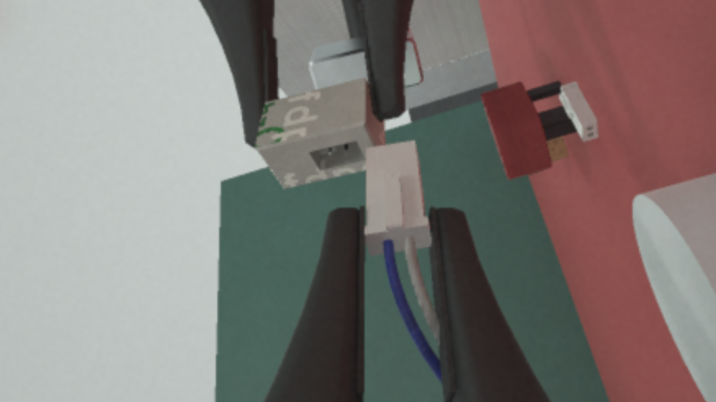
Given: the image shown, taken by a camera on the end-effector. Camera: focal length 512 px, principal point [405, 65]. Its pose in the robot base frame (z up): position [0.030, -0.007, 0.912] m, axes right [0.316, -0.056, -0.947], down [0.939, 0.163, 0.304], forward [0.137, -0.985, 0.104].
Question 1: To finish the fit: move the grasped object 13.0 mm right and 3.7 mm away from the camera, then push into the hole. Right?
No. That move goes the wrong way. Tilt the grasped object's tail end 3° away from the camera, pivoting on its tip. Turn it 7° counterclockwise, as seen from its tail end. Move the grasped object 13.0 mm left and 3.7 mm away from the camera. Then push it straight in.
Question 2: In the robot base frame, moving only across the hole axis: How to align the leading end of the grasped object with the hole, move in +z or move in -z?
+z
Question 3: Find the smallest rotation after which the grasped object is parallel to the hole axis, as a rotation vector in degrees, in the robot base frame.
[2, -1, -3]
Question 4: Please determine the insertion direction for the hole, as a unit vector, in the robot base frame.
[-0.51, -0.86, -0.06]
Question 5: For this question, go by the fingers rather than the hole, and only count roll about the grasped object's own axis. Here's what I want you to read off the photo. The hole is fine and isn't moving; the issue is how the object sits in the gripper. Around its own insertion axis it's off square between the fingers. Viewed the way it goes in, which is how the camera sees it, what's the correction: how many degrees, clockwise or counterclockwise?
13 degrees clockwise
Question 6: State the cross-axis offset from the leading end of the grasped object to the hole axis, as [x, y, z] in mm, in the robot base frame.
[-1.4, -0.1, 13.5]
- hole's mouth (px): [337, 156]
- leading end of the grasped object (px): [392, 153]
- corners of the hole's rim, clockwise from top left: [308, 152], [356, 140], [366, 160], [320, 170]
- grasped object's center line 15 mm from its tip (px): [396, 205]
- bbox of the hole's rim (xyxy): [308, 140, 366, 170]
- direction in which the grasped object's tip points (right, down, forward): [-0.07, -0.59, 0.81]
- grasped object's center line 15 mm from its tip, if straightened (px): [395, 207]
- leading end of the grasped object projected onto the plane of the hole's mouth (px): [392, 145]
